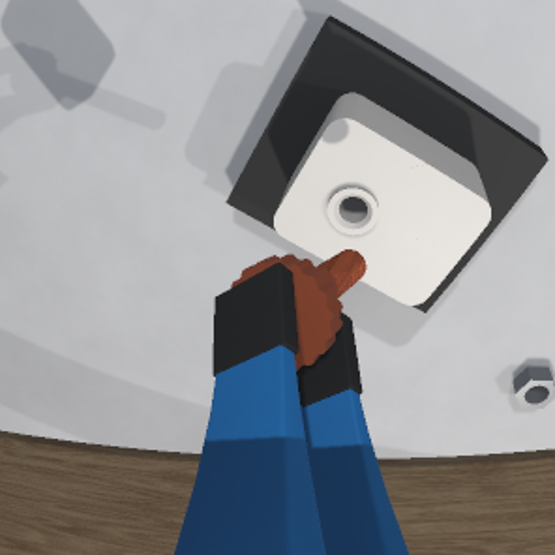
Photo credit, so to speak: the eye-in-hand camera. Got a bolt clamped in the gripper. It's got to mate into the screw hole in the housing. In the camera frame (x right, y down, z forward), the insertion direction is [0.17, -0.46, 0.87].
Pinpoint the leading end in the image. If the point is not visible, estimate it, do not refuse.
(350, 265)
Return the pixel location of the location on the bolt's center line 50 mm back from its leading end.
(298, 302)
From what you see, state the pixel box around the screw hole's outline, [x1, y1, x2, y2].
[338, 198, 367, 225]
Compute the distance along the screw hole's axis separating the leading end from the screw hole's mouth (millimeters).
45.9 mm
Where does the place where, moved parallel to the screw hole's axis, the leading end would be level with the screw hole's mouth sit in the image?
(358, 208)
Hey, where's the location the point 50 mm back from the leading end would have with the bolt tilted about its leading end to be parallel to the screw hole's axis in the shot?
(336, 359)
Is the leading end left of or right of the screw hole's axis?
right
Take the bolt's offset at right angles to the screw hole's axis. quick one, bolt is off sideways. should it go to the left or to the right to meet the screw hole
to the left
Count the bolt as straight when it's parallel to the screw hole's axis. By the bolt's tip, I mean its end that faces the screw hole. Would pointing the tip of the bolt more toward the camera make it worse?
No
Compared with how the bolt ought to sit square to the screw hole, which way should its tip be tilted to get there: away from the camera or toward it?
Toward it
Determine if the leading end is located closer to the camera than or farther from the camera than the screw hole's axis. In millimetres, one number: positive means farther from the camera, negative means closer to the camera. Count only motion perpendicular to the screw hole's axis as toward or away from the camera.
-2.0
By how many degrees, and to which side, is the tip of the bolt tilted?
14° to the right
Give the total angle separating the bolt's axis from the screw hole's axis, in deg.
22 degrees
